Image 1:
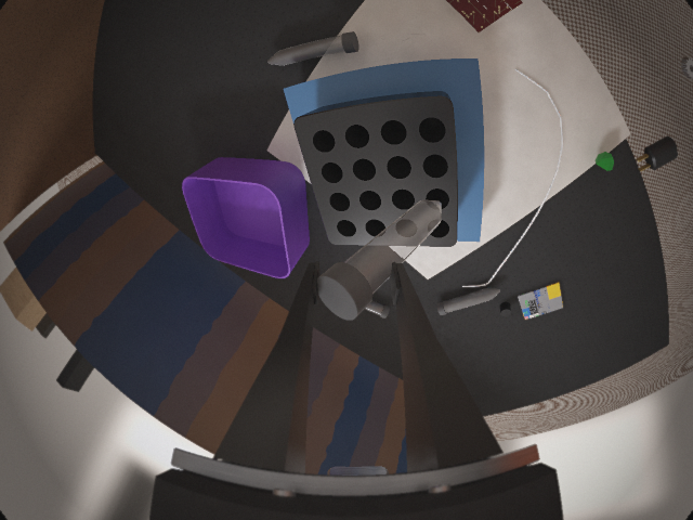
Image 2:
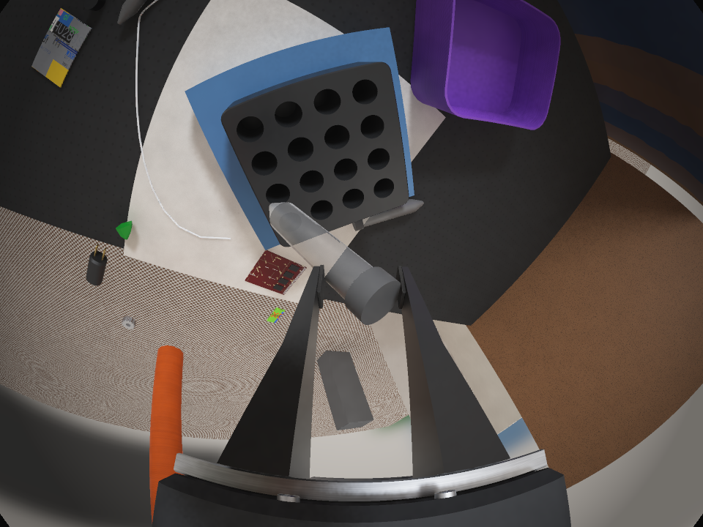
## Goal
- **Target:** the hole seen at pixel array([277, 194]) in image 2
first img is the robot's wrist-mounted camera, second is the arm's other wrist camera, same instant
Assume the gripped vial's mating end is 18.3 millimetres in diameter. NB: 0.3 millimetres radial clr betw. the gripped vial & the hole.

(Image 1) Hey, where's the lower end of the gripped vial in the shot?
(438, 204)
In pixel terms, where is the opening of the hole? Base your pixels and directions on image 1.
(435, 166)
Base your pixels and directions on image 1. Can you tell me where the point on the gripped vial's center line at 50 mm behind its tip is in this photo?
(399, 240)
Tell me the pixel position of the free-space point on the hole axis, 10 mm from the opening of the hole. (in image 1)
(435, 171)
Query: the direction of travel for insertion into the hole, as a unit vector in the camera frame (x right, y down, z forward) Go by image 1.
[0.30, -0.64, 0.70]
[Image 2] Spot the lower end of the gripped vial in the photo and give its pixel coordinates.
(272, 206)
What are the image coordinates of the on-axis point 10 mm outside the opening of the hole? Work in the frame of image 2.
(278, 200)
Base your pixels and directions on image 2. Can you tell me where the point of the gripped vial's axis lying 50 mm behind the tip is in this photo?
(314, 243)
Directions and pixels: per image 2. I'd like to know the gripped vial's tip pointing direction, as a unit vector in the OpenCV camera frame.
[-0.63, -0.53, 0.57]
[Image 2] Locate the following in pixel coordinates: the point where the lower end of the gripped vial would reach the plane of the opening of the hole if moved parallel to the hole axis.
(270, 182)
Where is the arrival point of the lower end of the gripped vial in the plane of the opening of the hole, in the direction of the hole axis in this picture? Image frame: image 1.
(438, 180)
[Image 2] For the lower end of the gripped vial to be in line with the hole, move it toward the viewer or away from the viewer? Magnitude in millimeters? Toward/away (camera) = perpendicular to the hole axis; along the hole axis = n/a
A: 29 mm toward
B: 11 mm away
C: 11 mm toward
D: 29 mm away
B
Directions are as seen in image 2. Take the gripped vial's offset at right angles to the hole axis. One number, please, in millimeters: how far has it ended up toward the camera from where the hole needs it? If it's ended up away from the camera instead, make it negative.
+11 mm
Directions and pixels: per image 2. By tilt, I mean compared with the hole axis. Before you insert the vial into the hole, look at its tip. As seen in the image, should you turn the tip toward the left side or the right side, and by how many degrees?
The right side, 22 degrees
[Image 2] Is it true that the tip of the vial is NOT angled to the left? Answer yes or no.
no
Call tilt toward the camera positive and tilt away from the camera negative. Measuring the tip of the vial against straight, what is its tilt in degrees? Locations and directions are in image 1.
-3°
